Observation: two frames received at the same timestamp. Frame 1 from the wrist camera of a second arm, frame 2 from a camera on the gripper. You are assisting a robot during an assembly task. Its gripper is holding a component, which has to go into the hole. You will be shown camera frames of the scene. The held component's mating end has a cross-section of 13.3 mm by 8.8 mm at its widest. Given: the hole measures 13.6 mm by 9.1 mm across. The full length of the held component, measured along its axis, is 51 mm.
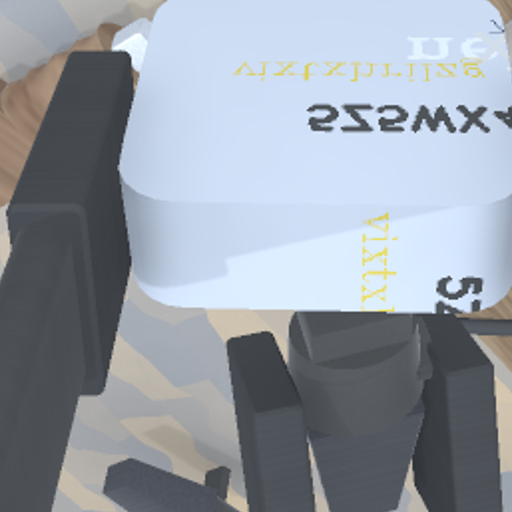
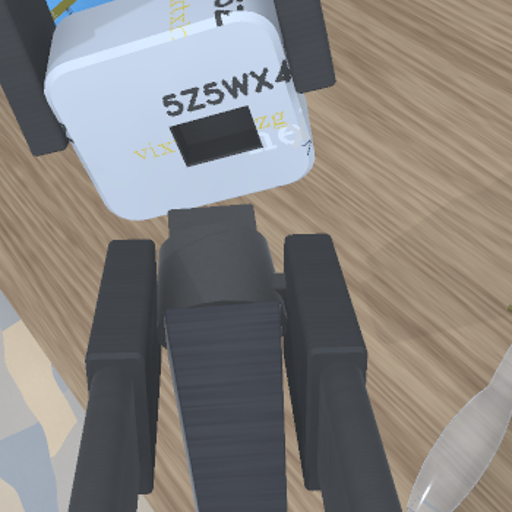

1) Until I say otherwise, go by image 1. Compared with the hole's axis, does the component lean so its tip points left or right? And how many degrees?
1° left
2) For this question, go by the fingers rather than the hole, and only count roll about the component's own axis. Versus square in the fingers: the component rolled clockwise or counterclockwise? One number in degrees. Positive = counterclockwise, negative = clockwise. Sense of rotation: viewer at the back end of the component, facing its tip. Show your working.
Across its tip, its midline runs from (304, 310) to (399, 287)
Square in the fingers, that would run from (304, 310) to (399, 287)
So it's rolled about 0°
Final answer: 0
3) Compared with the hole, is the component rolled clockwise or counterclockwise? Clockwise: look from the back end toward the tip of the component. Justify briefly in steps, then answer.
Across its tip, its midline runs from (304, 310) to (399, 287)
Matched to the hole, that would run from (302, 298) to (401, 299)
So it's rolled about 17° clockwise
Final answer: Clockwise
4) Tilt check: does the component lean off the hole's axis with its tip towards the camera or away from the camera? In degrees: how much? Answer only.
7° towards
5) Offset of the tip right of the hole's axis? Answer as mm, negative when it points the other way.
-1.6
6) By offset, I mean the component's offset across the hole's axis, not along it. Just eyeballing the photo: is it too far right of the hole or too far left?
It's too far left.
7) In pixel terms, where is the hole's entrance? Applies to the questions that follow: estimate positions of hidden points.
(367, 176)
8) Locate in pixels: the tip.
(352, 298)
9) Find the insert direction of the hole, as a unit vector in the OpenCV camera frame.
[-0.03, -0.81, -0.59]
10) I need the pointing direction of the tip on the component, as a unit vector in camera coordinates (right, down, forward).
[-0.07, -0.74, -0.67]
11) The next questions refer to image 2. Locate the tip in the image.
(210, 223)
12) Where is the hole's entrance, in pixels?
(216, 137)
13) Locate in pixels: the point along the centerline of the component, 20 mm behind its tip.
(222, 329)
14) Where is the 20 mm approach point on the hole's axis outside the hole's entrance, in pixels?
(219, 216)
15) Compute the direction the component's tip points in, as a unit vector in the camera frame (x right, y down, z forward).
[-0.06, -0.78, 0.62]
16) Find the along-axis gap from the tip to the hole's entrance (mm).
21.0
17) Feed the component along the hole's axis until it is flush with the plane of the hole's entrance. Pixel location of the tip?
(207, 139)
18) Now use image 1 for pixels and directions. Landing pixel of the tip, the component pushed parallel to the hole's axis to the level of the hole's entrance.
(353, 175)
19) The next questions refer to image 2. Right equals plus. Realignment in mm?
1.5 mm
